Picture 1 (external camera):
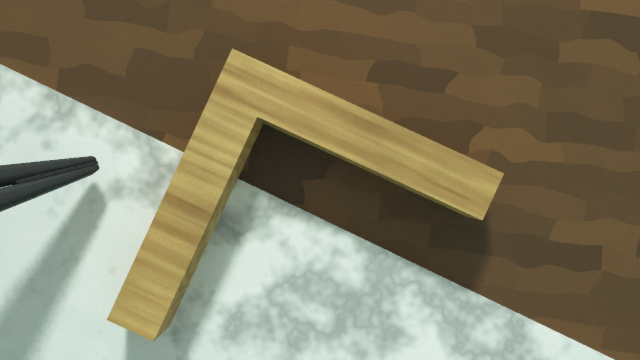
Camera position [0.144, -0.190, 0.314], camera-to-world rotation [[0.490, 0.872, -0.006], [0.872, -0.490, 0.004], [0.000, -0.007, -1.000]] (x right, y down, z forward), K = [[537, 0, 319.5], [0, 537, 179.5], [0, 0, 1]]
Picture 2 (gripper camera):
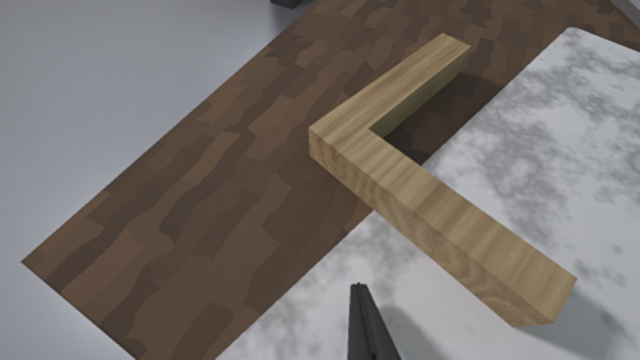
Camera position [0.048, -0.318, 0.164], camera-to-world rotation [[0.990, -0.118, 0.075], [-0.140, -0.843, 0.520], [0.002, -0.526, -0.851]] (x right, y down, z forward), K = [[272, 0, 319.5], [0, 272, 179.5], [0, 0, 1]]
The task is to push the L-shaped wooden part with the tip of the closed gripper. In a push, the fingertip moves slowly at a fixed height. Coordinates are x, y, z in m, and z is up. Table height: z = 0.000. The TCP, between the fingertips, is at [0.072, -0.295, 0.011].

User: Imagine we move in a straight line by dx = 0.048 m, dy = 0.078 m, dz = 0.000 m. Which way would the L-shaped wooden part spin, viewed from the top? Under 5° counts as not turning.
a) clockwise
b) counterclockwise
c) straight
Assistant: c
